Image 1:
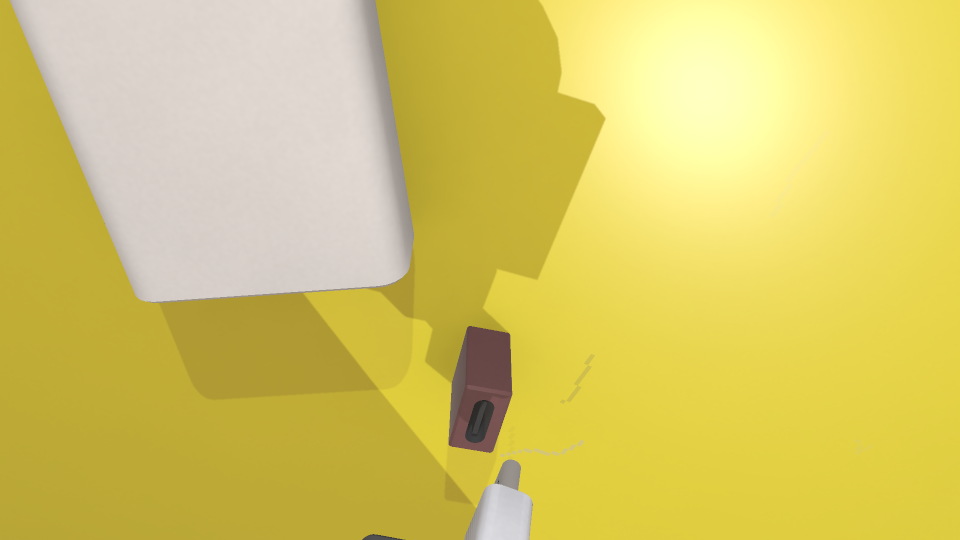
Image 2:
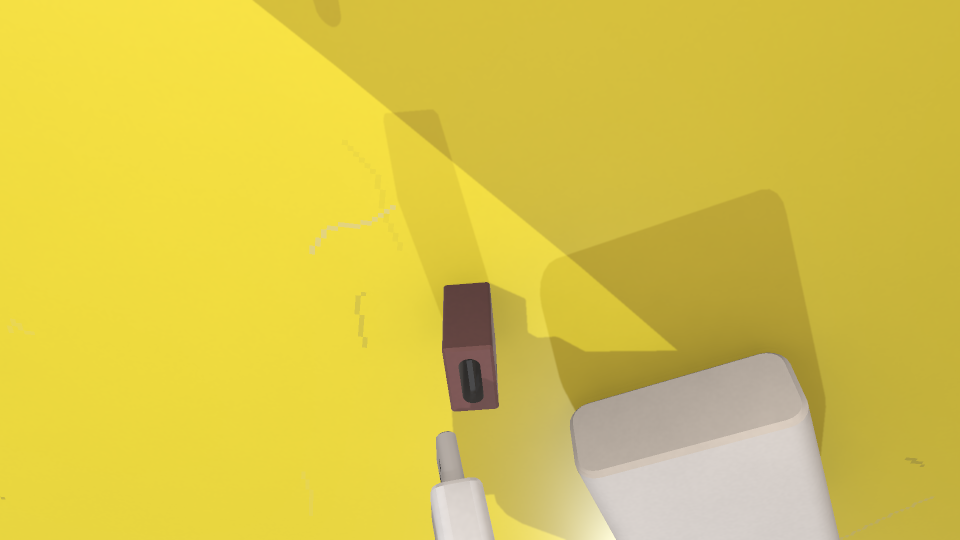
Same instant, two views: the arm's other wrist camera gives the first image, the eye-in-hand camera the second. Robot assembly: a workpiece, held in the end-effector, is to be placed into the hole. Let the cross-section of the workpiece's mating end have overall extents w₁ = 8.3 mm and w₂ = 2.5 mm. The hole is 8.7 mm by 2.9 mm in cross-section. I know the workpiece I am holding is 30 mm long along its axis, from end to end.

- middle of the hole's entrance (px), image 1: (479, 421)
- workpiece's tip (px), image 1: (504, 483)
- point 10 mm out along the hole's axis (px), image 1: (478, 477)
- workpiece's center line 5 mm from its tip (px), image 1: (500, 507)
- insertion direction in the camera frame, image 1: [0.01, -0.57, 0.82]
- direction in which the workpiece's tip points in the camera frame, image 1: [0.13, -0.37, 0.92]
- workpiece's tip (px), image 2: (445, 446)
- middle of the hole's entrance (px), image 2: (471, 381)
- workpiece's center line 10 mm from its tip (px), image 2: (460, 521)
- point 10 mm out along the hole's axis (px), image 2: (472, 439)
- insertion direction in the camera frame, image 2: [-0.02, -0.63, 0.78]
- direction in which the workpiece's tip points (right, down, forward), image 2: [-0.20, -0.74, 0.64]
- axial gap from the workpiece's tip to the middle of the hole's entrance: 11 mm
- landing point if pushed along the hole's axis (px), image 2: (446, 384)
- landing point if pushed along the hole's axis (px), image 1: (503, 424)
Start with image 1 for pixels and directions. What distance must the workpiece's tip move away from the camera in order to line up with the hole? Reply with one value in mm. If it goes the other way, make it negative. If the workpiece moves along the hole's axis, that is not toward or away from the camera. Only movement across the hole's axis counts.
-1
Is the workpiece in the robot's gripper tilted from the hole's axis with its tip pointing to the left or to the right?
right
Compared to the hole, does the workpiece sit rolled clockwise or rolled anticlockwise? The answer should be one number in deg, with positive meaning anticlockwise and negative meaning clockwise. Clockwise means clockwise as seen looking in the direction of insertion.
-5
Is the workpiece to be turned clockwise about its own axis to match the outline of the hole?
no
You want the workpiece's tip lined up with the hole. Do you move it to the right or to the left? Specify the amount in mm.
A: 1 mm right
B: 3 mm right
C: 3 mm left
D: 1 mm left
C
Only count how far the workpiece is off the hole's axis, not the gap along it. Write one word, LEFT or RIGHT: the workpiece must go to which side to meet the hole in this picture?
LEFT
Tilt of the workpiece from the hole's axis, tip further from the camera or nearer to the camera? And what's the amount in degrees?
13° further
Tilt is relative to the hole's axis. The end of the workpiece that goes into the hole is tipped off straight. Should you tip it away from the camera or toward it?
toward
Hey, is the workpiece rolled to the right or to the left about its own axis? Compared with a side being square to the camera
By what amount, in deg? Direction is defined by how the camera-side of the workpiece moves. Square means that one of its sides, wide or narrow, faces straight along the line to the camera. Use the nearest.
12° right
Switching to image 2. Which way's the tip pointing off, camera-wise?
Toward the camera.
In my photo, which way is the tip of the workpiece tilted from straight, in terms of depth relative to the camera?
Toward the camera
